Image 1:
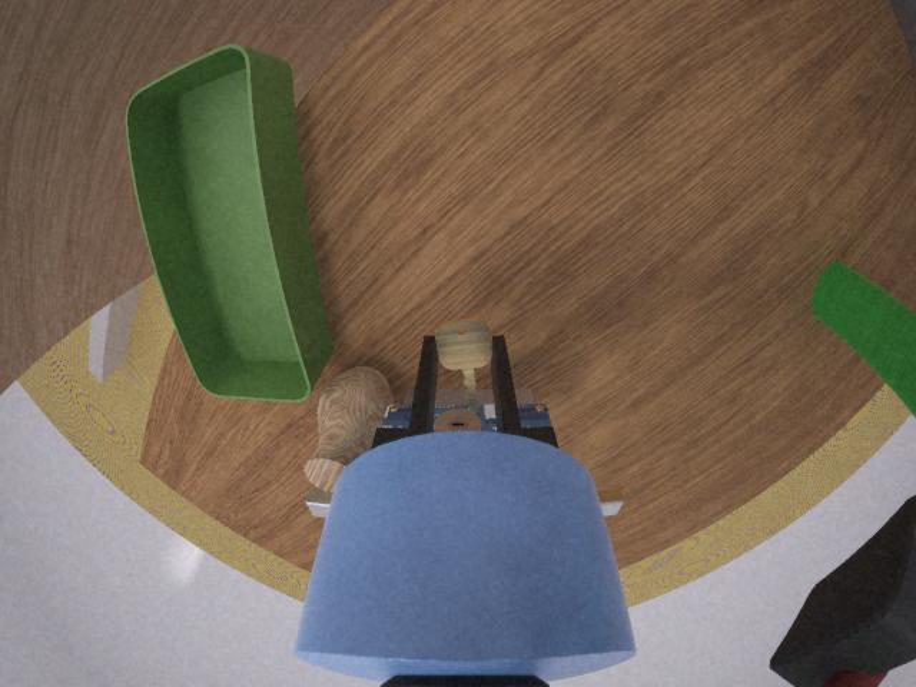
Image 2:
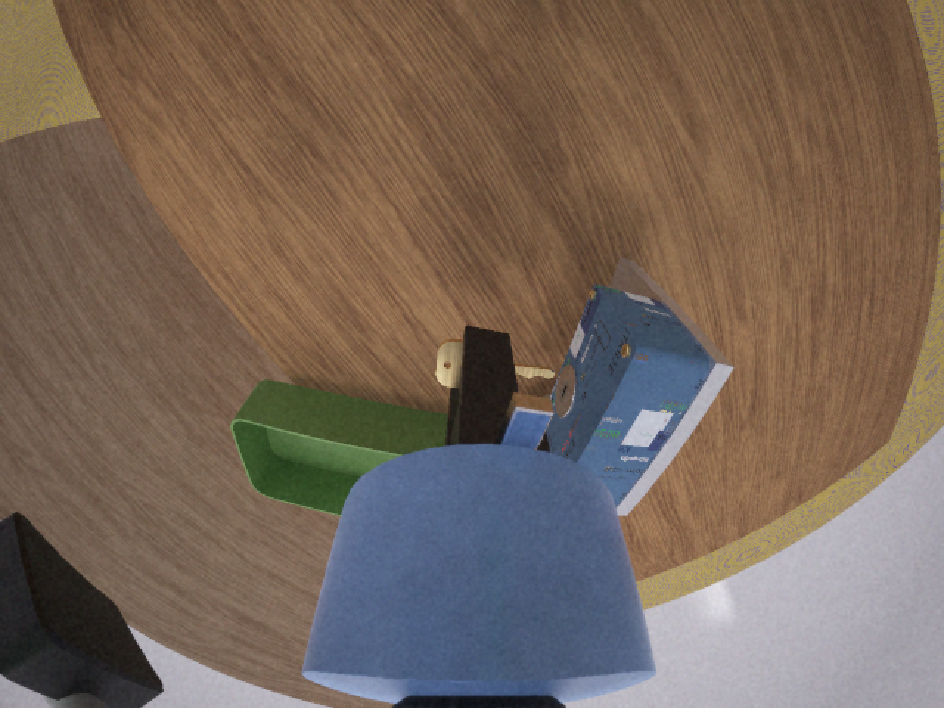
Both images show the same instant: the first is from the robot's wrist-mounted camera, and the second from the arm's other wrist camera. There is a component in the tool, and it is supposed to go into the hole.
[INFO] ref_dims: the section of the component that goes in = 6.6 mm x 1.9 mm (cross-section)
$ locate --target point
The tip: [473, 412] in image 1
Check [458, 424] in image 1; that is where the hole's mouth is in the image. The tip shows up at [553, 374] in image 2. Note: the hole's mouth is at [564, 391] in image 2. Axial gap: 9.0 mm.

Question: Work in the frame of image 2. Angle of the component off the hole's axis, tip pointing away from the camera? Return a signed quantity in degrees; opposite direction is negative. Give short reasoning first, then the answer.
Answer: If it were straight, the component would be seen about 72° from end-on
It's seen about 76° from end-on
Its back end leans 76 - 72 = 4° away from the camera, so its tip points towards the camera
Final answer: -4

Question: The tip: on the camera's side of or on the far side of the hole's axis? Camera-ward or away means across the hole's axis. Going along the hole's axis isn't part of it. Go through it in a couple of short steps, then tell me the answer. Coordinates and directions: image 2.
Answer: Image 2: tip at [553, 374], hole at [564, 391]
Image 1: tip at [473, 412], hole at [458, 424]
Let g be the gap along the axis, d the offset away from image 2's camera, and s the offset downward in image 2
s ≈ -7.7 mm
In image 2 it looks 6.6 mm out along the axis: 0.94 g + 0.35 d + 0.01 s = 6.6
In image 1 it looks 9.2 mm across the axis (right is positive): -0.51 d - 0.86 s = 9.2
Solving: g = 9.0 mm, d = -5.1 mm
Final answer: Camera's side

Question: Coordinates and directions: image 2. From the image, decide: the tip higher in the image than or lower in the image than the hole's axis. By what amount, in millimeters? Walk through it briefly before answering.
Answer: Tip at [553, 374], hole at [564, 391]
Gap along the axis ≈ 9.0 mm
Pushed straight in, it lands at [570, 377]
Its miss has a component of 14.8 px up in the image
Scale that way ≈ 1.91 px/mm
Offset = 14.8 / 1.91 = 7.7 mm
Final answer: 7.7 mm higher

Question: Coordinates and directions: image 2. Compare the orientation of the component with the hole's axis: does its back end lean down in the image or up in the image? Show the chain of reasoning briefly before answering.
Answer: Tip at [553, 374]
50 mm back along its center line: [456, 364]
If it were straight, that would be at [457, 357]
The difference has a component of 6.9 px down in the image
At about 2.03 px/mm, that's 6.9 / 2.03 = 3.4 mm
Its back end leans asin(3.4 / 50) = 4° that way, so its tip points up in the image
Final answer: Down
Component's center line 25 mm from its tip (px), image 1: [468, 378]
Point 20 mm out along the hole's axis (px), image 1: [456, 398]
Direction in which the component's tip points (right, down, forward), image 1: [0.13, 0.86, 0.50]
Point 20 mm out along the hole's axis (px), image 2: [528, 385]
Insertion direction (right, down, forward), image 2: [0.98, 0.17, 0.09]
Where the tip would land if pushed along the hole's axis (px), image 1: [473, 423]
